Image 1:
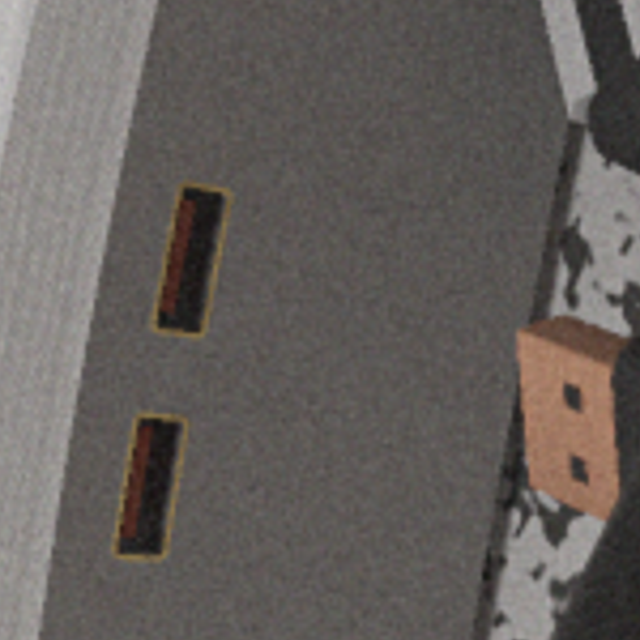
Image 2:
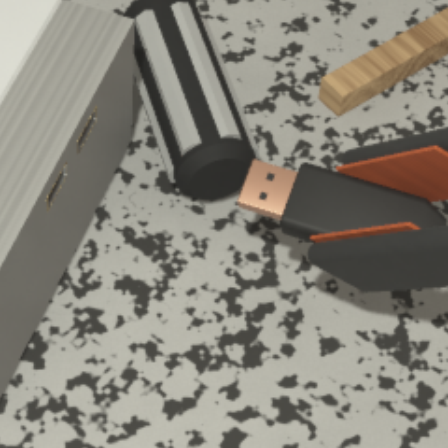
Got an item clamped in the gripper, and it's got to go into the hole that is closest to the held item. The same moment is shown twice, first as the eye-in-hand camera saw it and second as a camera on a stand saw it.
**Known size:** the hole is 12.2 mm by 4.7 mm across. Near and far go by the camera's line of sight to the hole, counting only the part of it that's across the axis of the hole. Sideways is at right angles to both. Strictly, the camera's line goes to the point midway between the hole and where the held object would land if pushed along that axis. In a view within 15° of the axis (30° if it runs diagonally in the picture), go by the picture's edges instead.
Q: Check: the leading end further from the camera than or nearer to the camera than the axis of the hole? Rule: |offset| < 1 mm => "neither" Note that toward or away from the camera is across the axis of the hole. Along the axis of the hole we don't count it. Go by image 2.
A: further
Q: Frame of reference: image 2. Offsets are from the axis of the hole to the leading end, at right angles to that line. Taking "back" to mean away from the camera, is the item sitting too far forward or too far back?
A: too far back
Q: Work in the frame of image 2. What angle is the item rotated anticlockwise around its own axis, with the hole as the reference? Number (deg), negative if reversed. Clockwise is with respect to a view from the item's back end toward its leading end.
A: 21
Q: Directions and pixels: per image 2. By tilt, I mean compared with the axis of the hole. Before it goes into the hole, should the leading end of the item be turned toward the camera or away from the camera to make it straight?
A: toward
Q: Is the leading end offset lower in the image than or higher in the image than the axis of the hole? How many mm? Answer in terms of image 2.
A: lower, 1.2 mm
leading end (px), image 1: (546, 400)
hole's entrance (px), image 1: (191, 260)
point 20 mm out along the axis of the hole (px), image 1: (330, 320)
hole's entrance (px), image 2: (87, 129)
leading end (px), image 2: (245, 183)
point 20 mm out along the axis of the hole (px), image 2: (161, 152)
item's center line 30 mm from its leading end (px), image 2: (361, 218)
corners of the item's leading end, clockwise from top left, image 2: (253, 158), (254, 164), (238, 207), (236, 201)
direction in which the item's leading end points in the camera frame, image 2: [-0.92, -0.29, 0.25]
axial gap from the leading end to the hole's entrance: 42.6 mm
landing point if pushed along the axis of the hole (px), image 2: (87, 134)
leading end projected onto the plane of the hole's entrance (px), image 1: (209, 264)
